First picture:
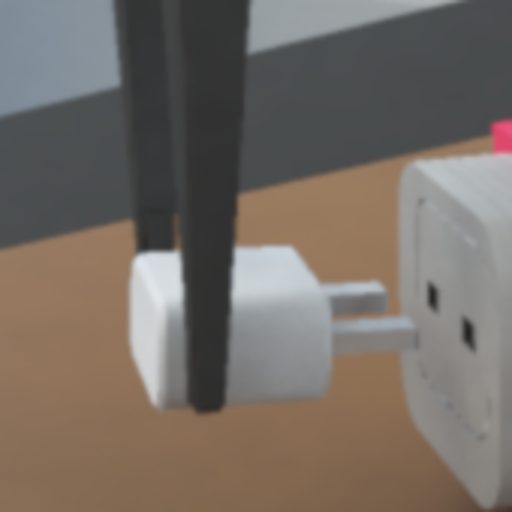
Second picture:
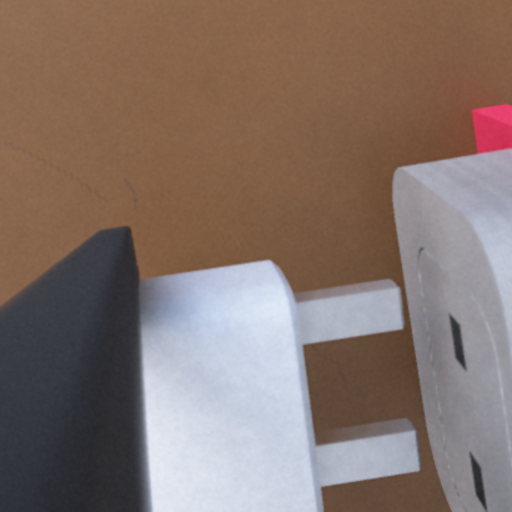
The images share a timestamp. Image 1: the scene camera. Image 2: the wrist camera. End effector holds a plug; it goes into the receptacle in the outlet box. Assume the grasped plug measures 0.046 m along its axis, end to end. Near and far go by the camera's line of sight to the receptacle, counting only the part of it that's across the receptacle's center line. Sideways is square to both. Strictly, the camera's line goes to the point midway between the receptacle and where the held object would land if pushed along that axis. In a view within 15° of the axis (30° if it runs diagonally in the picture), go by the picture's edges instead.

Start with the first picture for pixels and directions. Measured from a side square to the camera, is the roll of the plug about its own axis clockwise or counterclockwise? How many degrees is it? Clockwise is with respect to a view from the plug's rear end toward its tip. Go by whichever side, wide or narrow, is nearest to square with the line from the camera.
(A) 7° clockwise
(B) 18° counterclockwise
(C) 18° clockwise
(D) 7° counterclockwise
C

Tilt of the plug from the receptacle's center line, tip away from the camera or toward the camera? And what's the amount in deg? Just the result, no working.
Toward, 1°

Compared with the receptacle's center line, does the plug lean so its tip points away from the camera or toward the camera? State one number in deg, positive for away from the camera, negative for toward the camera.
-1

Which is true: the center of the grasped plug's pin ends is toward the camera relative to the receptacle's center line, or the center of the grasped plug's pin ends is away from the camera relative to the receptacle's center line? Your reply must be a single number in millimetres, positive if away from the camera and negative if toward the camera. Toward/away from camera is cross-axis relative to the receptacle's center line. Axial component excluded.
6.9

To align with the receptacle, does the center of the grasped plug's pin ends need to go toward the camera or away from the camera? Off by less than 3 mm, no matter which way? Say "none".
Toward

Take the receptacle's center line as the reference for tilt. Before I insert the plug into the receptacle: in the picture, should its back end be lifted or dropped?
Dropped

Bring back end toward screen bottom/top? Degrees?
Toward screen bottom, 3°
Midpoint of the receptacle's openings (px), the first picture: (450, 315)
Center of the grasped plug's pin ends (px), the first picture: (398, 314)
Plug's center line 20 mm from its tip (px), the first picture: (291, 321)
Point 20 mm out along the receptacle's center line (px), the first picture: (343, 327)
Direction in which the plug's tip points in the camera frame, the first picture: [0.95, 0.01, 0.30]
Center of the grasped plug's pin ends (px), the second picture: (407, 373)
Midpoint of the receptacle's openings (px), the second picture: (468, 412)
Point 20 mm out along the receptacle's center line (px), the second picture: (335, 434)
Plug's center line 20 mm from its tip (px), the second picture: (276, 394)
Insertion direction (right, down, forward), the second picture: [0.99, -0.17, -0.01]
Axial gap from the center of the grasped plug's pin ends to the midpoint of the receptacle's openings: 7.8 mm
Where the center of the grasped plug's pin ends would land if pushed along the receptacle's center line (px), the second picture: (459, 365)
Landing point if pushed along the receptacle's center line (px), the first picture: (439, 309)

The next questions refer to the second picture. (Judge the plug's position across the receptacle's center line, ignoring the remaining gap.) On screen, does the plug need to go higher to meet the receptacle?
No

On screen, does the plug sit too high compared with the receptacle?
Yes

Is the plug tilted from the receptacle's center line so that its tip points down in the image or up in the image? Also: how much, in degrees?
Down, 1°
